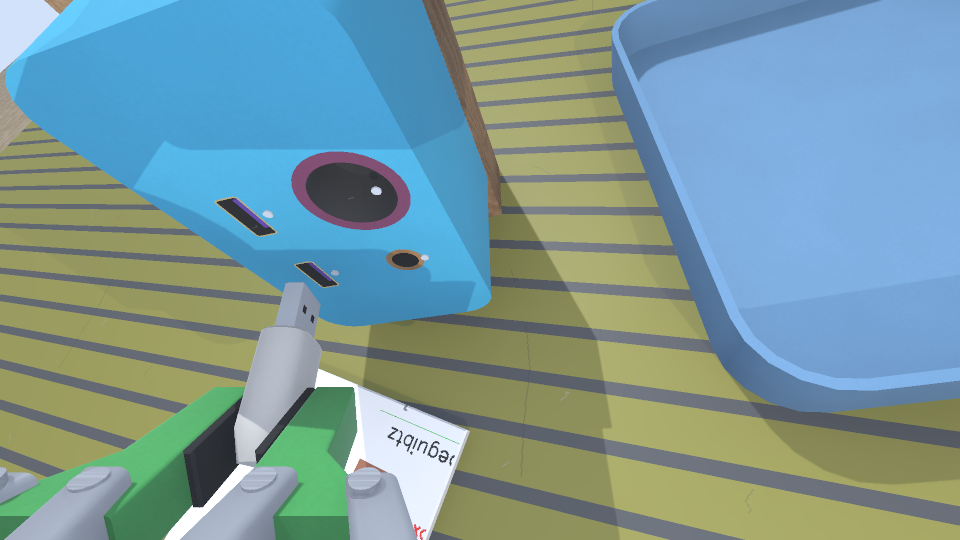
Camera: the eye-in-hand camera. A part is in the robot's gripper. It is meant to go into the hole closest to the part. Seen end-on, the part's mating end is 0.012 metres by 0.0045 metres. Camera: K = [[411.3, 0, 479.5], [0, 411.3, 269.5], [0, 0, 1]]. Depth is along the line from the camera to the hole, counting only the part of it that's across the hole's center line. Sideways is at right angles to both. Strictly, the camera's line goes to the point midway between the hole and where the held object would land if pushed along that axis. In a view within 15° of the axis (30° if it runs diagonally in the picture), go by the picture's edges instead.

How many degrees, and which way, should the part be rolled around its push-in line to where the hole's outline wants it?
16° counterclockwise.
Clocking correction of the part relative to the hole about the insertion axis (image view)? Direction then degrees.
CCW 16 deg
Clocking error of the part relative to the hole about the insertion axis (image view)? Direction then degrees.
CW 16 deg
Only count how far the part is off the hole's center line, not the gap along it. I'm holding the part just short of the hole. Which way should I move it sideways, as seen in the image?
Right.
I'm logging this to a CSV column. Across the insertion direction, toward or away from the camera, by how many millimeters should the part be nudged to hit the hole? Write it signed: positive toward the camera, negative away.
-2.4
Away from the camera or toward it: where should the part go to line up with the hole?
Away from it
